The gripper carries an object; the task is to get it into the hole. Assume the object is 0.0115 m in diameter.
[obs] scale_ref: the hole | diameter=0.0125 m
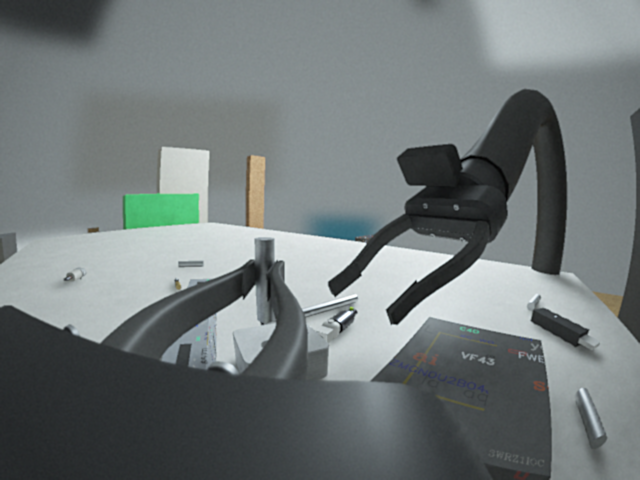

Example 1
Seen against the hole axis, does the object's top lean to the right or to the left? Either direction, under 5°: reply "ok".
ok
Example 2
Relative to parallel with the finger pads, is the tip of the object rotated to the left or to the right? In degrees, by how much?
0.0°
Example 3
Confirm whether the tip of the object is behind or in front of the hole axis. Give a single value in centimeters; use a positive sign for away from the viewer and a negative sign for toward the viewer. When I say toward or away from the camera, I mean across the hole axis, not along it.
-0.64
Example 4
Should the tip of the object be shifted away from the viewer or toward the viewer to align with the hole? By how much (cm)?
0.64 cm away
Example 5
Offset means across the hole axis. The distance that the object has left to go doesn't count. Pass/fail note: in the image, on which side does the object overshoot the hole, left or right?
Left
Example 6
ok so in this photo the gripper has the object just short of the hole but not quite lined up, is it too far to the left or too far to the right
too far to the left
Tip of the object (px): (266, 318)
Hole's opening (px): (269, 344)
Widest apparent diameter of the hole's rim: 19 px
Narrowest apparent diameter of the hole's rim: 10 px
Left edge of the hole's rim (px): (260, 344)
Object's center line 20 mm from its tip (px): (265, 287)
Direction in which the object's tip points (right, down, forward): [-0.03, 0.99, 0.16]
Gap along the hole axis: 2.21 cm
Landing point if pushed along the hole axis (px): (268, 349)
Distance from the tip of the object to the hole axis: 0.65 cm
